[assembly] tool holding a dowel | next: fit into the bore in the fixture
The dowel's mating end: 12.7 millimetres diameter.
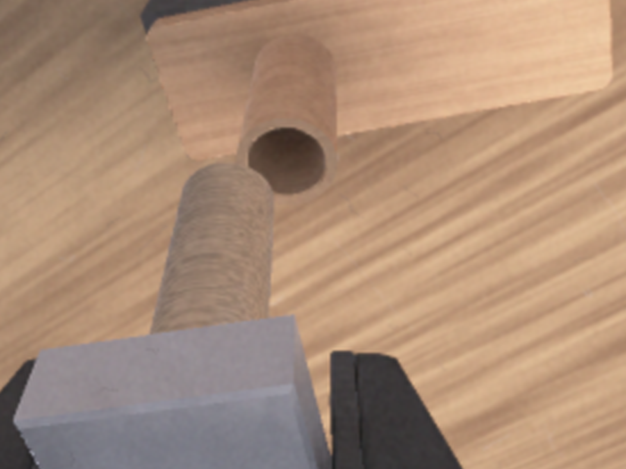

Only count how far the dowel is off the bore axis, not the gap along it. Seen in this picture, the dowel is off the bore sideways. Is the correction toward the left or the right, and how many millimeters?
Toward the right, 7.8 mm
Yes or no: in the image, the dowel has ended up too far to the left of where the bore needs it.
Yes
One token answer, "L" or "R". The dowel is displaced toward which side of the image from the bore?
L
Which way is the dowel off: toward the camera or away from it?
Toward the camera, 6.8 mm.
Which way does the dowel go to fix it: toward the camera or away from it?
Away from the camera, 6.8 mm.
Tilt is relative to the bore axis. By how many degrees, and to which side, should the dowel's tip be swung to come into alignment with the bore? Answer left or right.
2 degrees, right
